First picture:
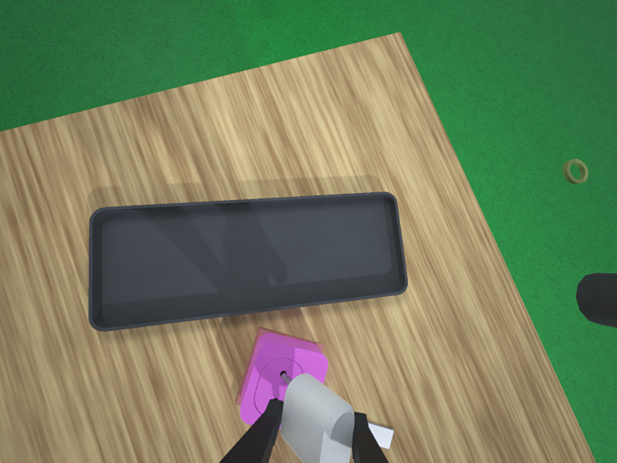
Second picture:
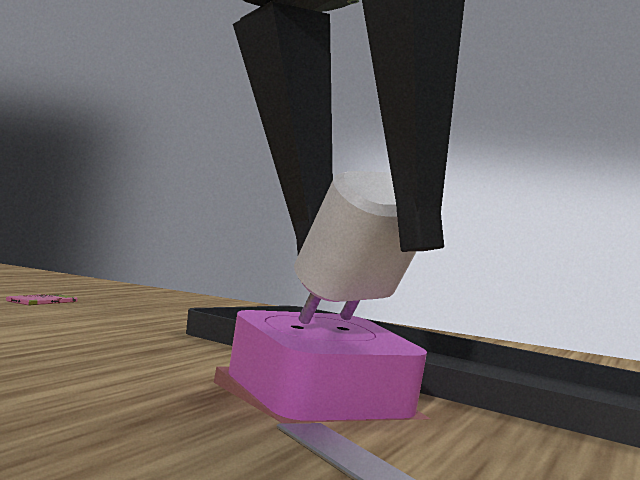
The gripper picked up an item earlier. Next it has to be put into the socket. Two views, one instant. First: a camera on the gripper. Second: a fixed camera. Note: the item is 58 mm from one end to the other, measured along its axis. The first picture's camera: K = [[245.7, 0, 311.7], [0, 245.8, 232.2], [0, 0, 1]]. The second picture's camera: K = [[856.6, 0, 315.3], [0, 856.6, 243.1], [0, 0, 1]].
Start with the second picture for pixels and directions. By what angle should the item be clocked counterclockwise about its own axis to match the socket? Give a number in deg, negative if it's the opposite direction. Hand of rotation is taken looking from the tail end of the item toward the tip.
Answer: -11
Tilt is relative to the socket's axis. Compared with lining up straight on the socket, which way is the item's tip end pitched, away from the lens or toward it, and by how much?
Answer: Away from the lens, 23°
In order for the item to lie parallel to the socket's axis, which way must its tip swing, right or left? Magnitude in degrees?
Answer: 14 degrees right
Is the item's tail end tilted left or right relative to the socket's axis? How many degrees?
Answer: 14 degrees right
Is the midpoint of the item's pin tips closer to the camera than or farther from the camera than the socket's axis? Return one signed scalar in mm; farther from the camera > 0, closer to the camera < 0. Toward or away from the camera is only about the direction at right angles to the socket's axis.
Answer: -0.4
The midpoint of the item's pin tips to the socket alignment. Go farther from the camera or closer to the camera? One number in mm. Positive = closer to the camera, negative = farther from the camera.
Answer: -0.4
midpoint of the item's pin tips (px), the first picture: (281,389)
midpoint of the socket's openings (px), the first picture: (279,387)
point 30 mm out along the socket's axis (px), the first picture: (285,413)
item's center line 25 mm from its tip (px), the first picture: (302,410)
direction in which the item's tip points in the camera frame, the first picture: [-0.64, -0.04, 0.76]
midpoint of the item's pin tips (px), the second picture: (324,319)
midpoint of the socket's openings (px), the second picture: (320,327)
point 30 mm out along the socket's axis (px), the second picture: (333,247)
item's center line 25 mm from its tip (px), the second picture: (351,265)
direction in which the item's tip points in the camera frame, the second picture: [-0.37, 0.79, 0.50]
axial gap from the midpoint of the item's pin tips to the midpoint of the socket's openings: 3.6 mm
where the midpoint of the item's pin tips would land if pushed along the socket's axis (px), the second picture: (323,328)
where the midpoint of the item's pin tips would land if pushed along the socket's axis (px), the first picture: (280,387)
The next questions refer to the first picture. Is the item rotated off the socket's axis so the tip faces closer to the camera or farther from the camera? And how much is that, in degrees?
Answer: 13 degrees closer
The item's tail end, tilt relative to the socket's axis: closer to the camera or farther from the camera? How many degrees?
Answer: 13 degrees farther
